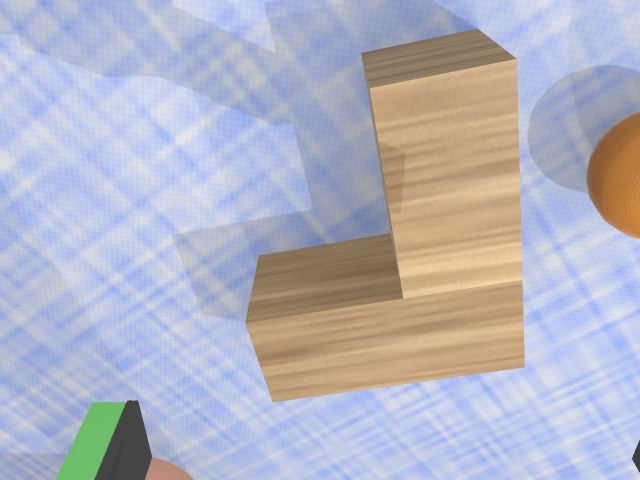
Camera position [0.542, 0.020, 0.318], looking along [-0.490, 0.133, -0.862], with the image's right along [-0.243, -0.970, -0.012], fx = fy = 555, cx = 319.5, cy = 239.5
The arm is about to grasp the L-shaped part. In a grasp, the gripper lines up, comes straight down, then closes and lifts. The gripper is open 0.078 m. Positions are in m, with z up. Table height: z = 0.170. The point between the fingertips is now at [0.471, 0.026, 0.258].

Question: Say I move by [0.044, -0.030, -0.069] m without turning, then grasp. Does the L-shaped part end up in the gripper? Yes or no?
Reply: No

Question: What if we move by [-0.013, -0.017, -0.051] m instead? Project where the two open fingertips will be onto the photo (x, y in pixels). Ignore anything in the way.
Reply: [291, 287] and [612, 287]

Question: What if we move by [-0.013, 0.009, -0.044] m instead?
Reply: [182, 324] and [509, 324]
